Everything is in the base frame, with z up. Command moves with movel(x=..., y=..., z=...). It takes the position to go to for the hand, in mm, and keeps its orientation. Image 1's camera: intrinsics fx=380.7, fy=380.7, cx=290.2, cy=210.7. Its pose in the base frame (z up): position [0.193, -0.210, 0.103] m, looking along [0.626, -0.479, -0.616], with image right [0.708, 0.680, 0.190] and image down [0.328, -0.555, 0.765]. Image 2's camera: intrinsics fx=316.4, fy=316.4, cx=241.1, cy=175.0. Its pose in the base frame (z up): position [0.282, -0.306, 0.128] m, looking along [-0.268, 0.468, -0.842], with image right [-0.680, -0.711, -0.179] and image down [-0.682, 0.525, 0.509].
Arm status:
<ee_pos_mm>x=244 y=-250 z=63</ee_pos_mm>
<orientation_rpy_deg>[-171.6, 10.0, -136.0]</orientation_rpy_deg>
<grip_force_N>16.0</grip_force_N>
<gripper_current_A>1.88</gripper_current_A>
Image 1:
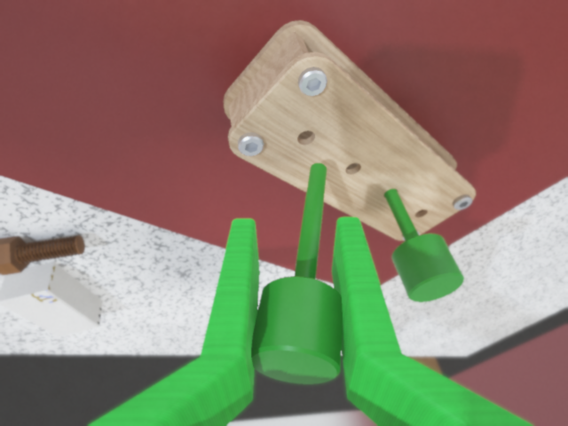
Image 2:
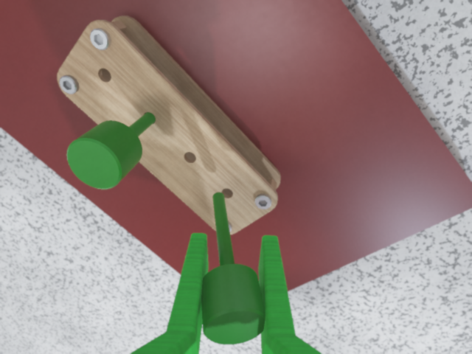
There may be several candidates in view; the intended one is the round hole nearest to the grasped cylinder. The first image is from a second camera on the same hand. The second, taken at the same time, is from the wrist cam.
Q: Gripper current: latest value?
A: 1.88 A
